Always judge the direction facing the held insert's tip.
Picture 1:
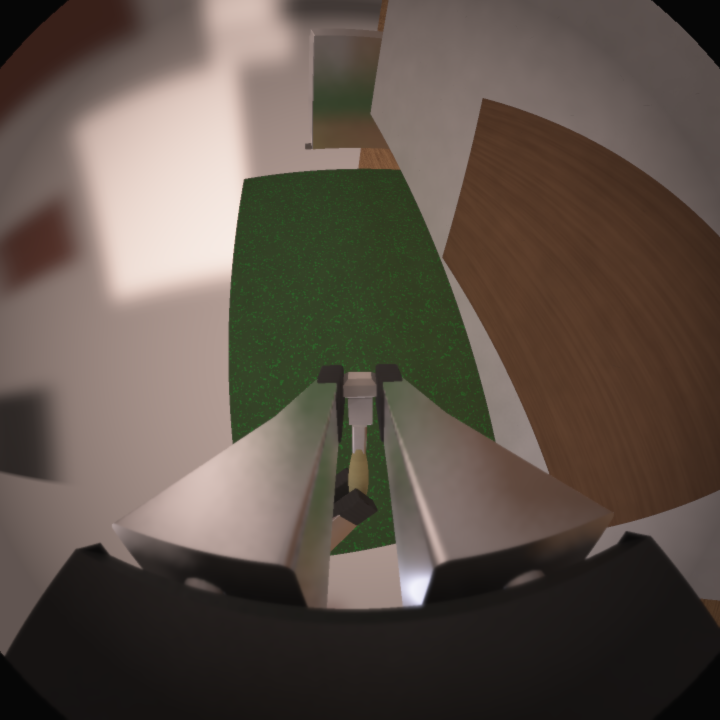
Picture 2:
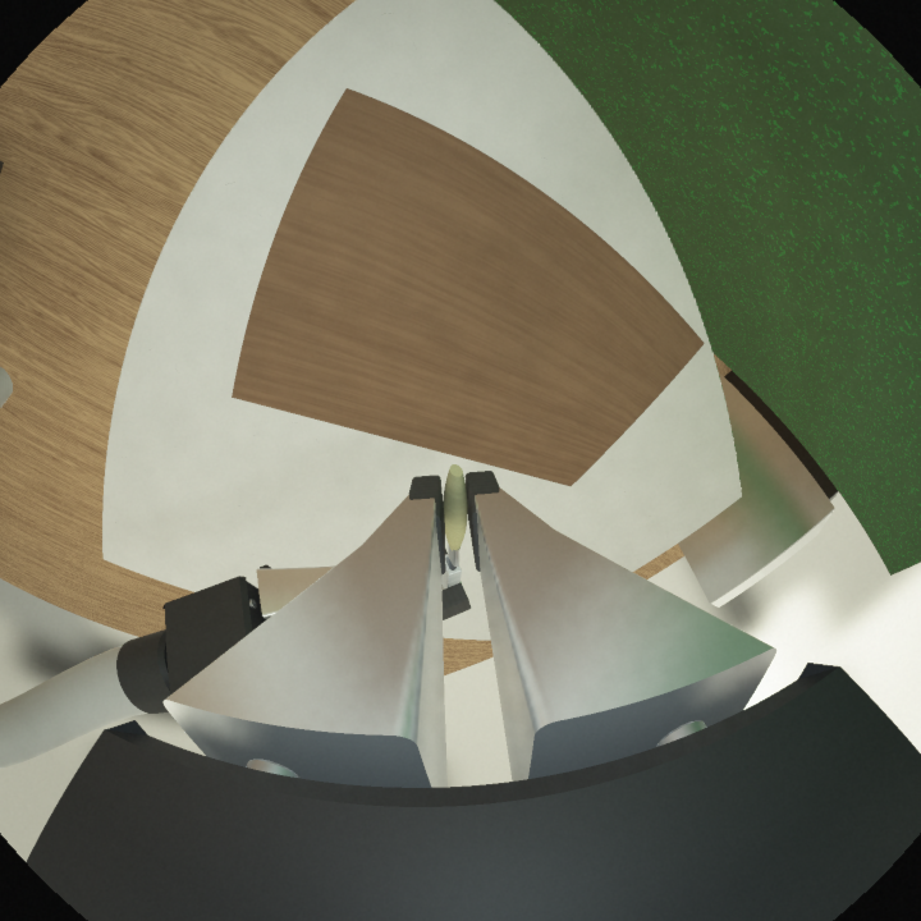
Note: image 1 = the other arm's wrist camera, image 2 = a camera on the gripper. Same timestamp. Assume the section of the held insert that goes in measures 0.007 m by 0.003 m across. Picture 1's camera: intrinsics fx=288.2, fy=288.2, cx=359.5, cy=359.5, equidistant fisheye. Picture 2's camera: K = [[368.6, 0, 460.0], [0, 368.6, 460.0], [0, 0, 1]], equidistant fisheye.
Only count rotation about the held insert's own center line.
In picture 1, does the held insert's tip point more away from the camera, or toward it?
Toward

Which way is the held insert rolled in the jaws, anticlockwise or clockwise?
Clockwise
